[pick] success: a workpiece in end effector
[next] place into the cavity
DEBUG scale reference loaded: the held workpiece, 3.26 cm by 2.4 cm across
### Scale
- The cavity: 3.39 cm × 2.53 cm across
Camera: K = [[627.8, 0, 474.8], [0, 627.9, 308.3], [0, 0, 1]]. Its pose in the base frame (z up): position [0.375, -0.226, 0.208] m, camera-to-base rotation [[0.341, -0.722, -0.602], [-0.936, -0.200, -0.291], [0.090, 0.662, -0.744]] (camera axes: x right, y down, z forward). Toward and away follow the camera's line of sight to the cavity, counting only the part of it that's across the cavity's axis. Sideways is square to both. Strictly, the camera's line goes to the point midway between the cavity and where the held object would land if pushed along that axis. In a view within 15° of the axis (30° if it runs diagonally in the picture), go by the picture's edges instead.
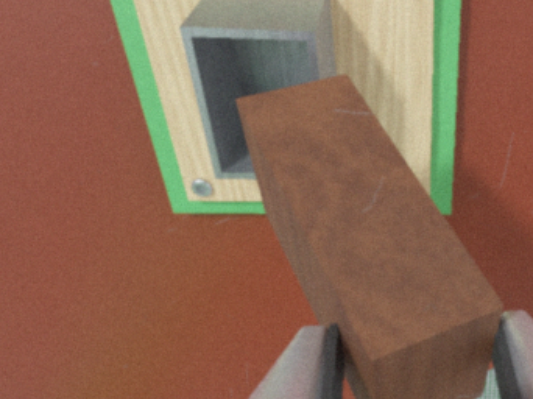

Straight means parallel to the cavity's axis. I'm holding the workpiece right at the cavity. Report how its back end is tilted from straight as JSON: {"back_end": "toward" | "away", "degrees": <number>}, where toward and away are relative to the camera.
{"back_end": "away", "degrees": 2}
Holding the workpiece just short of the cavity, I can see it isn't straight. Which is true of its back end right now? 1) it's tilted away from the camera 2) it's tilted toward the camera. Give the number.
1
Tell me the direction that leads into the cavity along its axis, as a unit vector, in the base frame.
[0.00, 0.00, -1.00]
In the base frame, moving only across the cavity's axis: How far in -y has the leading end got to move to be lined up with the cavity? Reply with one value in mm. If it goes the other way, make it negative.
-11.1
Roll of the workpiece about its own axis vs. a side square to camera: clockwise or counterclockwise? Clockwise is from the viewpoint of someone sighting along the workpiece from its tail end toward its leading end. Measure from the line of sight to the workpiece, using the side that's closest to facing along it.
Clockwise
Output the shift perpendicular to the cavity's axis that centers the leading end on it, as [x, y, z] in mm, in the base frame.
[-0.4, 11.1, 0.0]
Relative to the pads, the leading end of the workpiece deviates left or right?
Left
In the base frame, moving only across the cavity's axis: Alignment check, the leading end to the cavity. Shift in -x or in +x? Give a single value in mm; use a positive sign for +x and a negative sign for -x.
-0.4
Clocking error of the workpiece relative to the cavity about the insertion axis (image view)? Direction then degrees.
CCW 2 deg
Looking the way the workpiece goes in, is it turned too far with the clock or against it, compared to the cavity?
Against it
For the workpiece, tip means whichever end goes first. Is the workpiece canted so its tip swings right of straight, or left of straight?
Left
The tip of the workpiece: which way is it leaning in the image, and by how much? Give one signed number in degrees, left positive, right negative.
28°
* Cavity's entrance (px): [261, 110]
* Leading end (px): [302, 145]
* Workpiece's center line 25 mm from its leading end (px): [343, 218]
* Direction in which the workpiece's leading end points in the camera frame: [-0.48, -0.74, 0.47]
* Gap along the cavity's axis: 12.3 mm
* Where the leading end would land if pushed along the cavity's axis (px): [308, 122]
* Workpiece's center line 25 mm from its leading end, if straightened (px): [288, 203]
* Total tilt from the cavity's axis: 28 degrees
